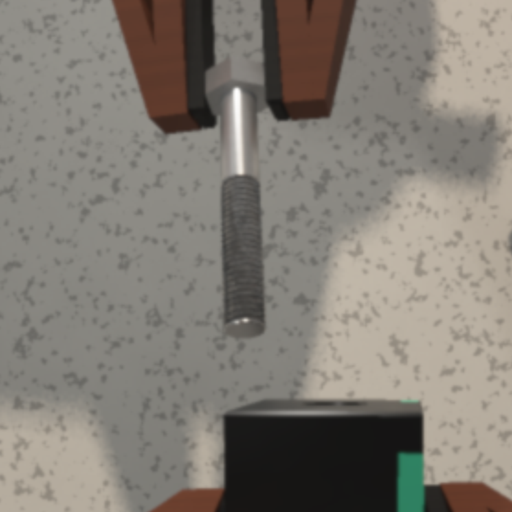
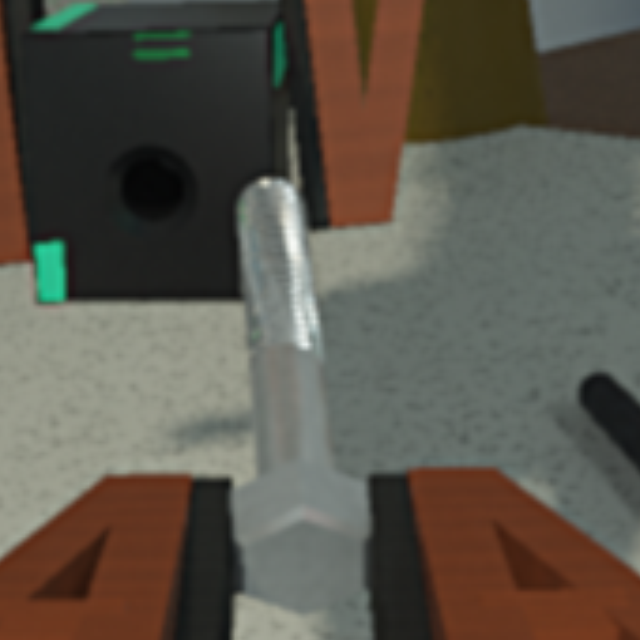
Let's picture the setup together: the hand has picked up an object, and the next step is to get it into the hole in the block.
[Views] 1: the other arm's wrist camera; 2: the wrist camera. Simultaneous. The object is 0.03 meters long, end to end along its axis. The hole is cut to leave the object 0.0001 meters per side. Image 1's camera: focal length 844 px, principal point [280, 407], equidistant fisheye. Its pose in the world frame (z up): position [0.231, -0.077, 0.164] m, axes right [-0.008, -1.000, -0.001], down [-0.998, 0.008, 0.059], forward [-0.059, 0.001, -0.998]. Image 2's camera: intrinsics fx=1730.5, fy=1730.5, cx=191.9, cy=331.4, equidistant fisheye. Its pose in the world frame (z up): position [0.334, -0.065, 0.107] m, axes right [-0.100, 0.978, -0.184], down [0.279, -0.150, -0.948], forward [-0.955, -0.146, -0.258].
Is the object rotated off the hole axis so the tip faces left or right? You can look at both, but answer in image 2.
Left
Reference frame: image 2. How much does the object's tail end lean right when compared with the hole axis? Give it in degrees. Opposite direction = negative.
6
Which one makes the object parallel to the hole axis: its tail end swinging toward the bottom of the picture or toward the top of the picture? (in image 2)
Up
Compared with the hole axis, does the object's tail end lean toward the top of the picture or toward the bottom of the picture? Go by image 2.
Down
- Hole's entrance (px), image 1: [334, 403]
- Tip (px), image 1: [244, 330]
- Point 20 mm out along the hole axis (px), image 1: [332, 183]
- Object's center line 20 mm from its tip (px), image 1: [239, 150]
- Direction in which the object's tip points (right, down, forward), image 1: [0.05, 0.95, -0.31]
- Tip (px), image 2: [271, 205]
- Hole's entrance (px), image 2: [150, 192]
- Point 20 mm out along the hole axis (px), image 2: [102, 267]
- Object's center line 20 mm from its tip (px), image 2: [291, 424]
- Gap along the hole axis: 6.6 mm
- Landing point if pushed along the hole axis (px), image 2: [277, 184]
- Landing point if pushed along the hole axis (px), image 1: [245, 403]
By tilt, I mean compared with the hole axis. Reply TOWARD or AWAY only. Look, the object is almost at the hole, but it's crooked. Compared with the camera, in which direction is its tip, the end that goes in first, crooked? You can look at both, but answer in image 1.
TOWARD
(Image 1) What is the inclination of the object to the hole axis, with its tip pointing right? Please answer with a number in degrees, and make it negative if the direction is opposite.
2
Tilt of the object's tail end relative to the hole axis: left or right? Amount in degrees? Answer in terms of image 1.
2° left
